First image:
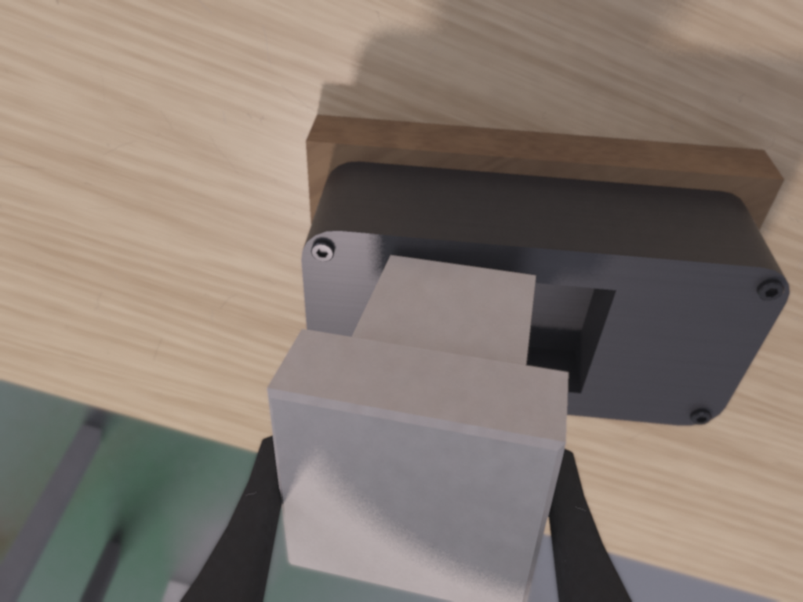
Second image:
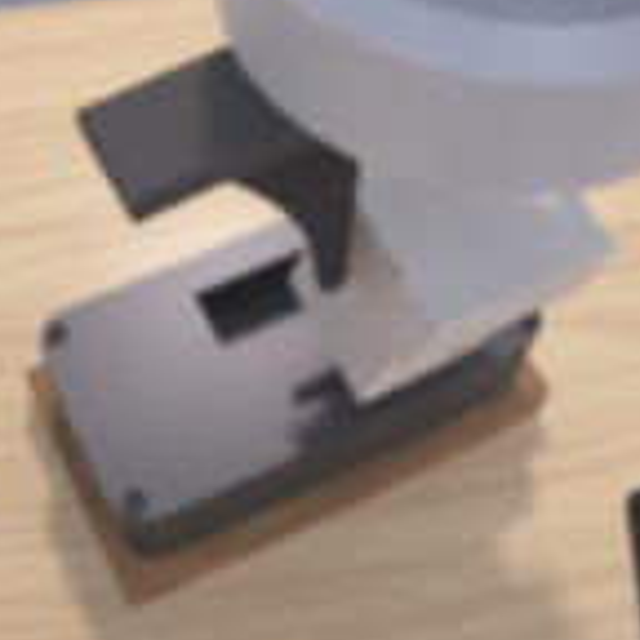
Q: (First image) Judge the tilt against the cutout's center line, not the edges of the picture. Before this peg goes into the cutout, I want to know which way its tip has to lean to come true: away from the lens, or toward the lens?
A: Toward the lens
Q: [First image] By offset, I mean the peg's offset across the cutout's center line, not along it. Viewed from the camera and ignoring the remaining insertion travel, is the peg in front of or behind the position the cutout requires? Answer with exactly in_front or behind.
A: in_front
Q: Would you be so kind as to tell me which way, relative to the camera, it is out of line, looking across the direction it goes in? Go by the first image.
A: Toward the camera
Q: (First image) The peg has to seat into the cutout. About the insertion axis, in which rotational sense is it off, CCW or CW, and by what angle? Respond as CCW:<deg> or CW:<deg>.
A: CCW:2
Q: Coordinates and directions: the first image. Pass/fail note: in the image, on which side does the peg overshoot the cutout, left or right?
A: Left
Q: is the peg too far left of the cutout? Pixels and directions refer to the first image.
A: yes
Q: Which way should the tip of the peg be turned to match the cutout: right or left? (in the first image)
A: Left
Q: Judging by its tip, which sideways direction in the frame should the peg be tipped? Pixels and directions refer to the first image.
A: Left
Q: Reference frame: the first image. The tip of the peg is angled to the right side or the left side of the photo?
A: It is angled to the right side.
